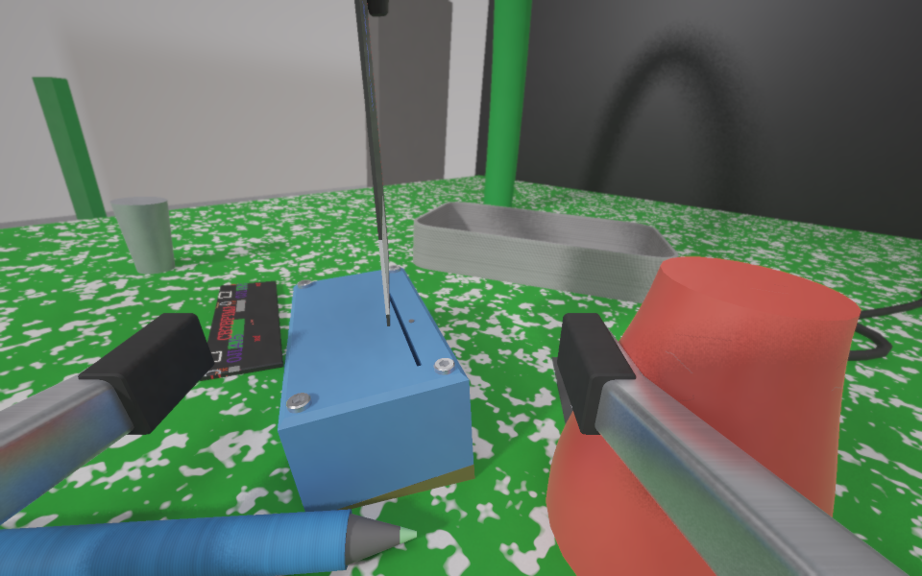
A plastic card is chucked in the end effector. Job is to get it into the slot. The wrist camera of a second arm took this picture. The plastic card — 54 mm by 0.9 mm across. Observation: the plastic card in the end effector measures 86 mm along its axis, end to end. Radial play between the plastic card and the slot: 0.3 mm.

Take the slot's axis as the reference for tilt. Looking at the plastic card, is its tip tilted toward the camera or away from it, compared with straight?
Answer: away
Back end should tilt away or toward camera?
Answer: away
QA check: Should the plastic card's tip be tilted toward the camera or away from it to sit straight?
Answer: The tip should be tilted 6° toward the camera.
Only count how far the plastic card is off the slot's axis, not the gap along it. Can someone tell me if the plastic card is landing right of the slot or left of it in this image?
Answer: It's landing left of it.
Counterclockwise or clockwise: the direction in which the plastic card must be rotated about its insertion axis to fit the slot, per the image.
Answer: counterclockwise
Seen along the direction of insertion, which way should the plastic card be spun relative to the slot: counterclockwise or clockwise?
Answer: It should be spun counterclockwise.
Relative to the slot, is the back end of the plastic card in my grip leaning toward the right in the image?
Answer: Yes
